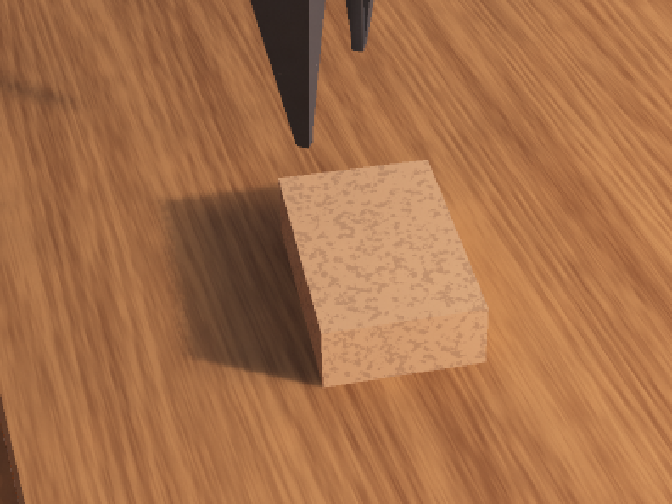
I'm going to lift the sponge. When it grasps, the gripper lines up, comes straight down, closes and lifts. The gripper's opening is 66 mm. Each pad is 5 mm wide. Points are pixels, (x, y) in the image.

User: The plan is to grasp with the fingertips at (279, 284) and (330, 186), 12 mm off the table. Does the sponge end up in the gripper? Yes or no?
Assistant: No
